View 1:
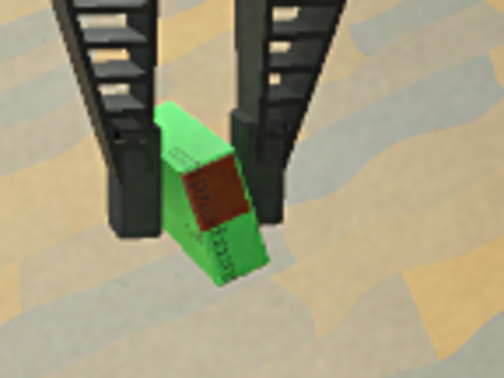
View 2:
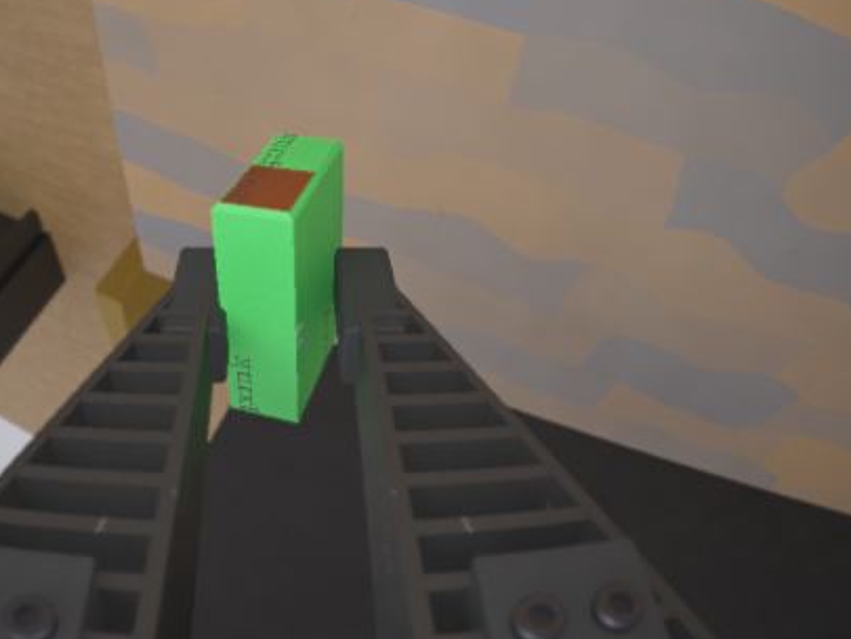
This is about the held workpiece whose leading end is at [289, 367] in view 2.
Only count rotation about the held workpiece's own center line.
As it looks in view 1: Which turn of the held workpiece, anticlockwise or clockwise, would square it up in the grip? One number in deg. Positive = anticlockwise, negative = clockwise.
-19

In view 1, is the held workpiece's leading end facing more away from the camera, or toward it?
Toward
